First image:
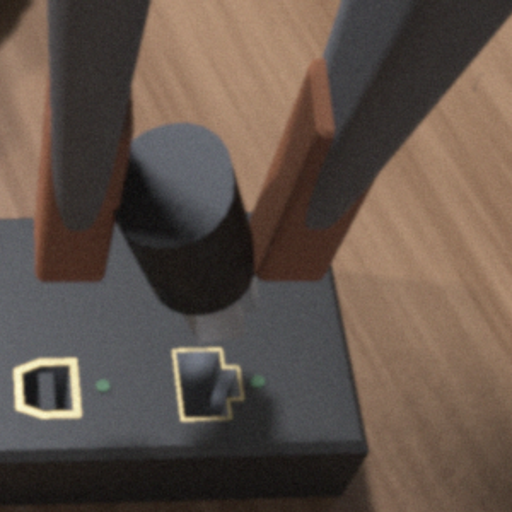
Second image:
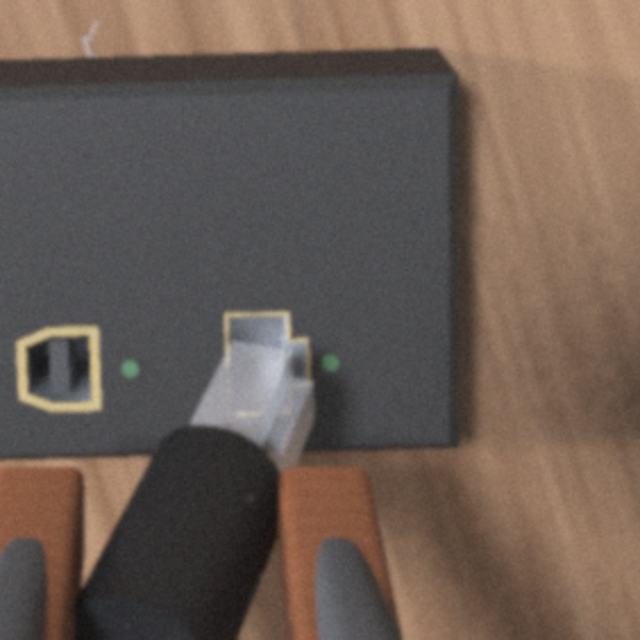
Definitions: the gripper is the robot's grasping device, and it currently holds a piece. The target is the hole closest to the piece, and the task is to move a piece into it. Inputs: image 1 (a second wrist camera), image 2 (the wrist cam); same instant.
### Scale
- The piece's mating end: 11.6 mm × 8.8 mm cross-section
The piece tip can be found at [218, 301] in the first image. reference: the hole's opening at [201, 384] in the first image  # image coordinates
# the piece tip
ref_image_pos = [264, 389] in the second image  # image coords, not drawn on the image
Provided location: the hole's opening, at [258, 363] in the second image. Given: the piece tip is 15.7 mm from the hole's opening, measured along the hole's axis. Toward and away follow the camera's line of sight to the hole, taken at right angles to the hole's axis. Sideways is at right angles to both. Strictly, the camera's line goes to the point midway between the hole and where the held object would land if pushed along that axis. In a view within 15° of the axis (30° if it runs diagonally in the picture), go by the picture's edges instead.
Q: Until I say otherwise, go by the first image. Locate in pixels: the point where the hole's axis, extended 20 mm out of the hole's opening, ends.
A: [227, 306]

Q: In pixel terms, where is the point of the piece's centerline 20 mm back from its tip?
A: [196, 247]

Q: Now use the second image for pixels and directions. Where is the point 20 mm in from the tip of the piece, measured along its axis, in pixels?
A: [204, 518]

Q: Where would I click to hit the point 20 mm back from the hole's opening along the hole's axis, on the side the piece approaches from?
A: [267, 441]

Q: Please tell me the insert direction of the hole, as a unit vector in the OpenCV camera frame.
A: [0.00, -0.15, 0.99]

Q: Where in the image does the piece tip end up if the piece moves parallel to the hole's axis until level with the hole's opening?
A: [257, 332]

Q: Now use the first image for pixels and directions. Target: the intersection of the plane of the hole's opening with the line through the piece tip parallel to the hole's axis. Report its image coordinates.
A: [198, 362]

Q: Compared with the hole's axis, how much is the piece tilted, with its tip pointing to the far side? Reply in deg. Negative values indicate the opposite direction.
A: +21

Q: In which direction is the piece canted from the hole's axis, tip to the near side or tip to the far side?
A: Far side

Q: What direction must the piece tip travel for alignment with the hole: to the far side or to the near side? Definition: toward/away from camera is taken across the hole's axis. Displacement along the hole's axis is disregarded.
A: Near side

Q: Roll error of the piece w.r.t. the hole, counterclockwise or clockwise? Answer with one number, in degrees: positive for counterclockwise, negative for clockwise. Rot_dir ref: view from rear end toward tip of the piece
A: -2

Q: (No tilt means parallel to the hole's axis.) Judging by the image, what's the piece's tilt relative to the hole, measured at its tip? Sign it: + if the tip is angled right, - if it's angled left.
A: 13°

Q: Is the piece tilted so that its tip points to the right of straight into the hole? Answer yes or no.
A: yes
